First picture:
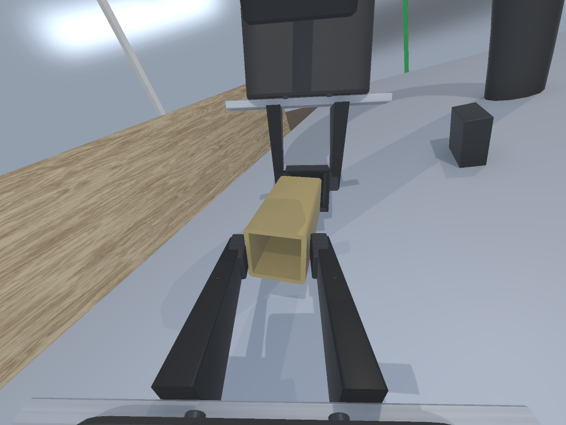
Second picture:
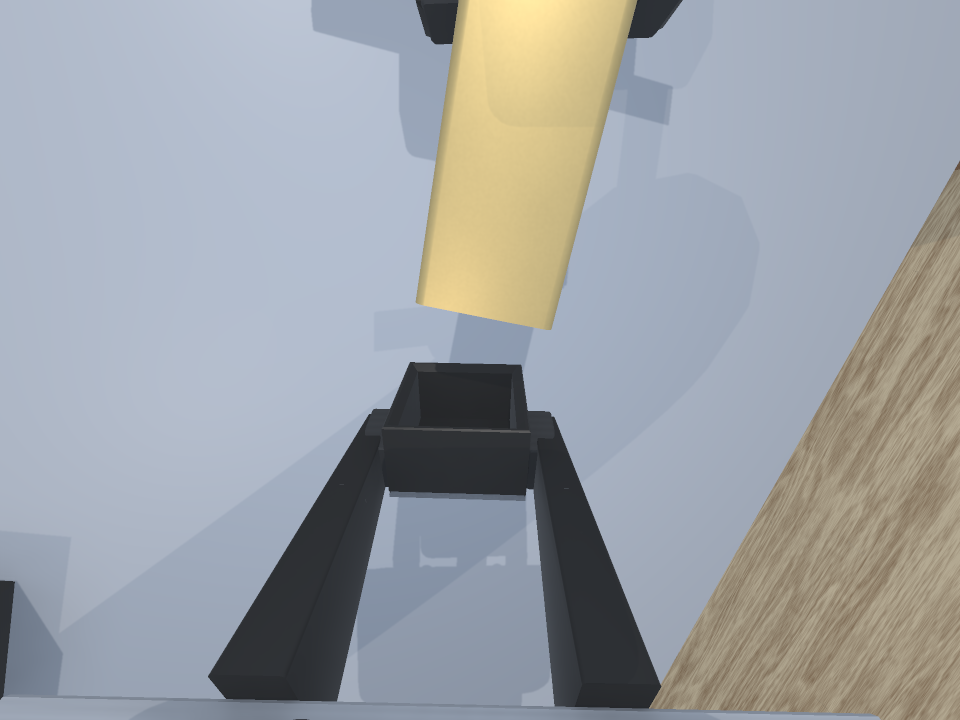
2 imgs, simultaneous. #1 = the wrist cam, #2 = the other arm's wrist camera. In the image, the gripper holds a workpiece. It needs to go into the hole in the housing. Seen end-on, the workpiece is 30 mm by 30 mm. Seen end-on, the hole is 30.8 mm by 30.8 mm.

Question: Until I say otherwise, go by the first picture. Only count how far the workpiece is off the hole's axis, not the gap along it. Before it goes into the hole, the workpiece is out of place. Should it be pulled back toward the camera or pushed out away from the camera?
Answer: Pushed out

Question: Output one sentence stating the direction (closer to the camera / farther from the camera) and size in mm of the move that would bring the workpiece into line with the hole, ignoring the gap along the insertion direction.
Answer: Move it 6 mm farther from the camera.

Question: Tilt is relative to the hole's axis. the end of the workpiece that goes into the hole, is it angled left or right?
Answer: right

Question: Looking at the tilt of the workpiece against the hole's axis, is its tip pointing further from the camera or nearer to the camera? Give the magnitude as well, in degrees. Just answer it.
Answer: 6 degrees nearer

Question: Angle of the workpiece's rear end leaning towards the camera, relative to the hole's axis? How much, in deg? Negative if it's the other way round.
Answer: -6

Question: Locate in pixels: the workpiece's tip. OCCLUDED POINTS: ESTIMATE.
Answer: (300, 196)

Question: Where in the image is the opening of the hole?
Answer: (307, 191)

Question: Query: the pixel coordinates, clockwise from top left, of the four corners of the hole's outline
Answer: (289, 174), (326, 173), (324, 208), (289, 208)

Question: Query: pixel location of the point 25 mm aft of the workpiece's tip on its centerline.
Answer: (293, 212)

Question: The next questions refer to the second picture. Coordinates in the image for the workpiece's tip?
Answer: (485, 304)

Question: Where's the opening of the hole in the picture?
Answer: (461, 391)

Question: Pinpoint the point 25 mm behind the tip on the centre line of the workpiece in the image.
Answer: (506, 196)

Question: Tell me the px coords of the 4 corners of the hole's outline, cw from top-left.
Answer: (417, 366), (512, 368), (517, 423), (396, 420)

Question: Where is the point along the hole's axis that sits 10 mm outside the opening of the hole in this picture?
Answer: (460, 360)

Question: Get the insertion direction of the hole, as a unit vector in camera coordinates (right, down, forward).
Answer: [-0.01, 0.90, 0.44]

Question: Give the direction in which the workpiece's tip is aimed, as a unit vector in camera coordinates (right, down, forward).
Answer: [-0.19, 0.93, 0.32]

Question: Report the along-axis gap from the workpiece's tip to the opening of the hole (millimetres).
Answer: 28

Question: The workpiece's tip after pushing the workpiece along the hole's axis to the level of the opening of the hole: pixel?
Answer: (483, 401)

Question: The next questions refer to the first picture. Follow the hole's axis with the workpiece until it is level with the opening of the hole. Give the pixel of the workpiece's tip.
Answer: (299, 185)
